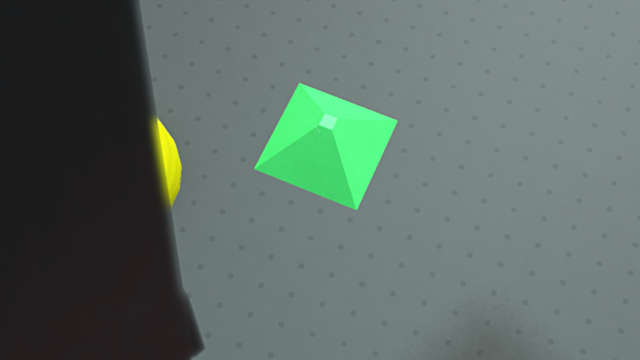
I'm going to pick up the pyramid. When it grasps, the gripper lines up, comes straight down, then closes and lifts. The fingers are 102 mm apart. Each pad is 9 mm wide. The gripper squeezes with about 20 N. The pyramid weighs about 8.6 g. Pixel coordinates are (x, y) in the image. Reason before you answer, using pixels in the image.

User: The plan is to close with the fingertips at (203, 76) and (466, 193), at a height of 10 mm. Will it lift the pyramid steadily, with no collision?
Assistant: Way in: clear.
The fingers overlap it by 6 mm from their tips.
They meet a corner or a slope.
That's too steep for friction to hold.
Answer: No
